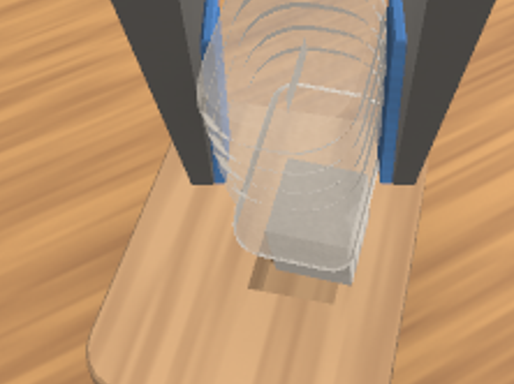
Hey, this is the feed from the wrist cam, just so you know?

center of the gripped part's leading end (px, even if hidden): [323, 244]
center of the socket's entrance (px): [299, 260]
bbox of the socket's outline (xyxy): [247, 220, 350, 304]
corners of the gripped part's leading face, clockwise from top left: [297, 204], [367, 219], [350, 285], [278, 269]
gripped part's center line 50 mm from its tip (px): [295, 65]
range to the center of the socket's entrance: 15.2 cm
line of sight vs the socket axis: 35.2°
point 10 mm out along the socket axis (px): [299, 223]
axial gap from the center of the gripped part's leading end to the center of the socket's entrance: 3.5 mm
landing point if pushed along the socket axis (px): [323, 257]
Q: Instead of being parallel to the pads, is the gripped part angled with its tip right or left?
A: right
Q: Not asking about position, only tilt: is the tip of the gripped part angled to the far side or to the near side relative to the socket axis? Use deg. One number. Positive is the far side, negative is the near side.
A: 12.7
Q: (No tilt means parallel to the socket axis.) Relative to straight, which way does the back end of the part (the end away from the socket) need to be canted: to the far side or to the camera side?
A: Far side
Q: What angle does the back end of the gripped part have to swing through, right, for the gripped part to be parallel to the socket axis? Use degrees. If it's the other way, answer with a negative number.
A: 4.4
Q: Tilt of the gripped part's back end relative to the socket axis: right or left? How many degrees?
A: left, 4.4°
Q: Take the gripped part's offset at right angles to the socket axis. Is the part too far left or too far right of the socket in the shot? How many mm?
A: Right, 3.7 mm
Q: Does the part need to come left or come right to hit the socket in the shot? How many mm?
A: Left, 3.7 mm
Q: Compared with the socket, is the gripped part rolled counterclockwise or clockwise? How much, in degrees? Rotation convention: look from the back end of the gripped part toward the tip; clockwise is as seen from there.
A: clockwise, 2.9°
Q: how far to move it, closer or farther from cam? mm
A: closer, 0.8 mm
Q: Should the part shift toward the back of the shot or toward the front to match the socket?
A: Toward the front
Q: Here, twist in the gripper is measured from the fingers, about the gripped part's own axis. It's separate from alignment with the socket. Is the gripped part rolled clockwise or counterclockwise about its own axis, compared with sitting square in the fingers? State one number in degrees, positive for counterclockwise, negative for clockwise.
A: -14.9
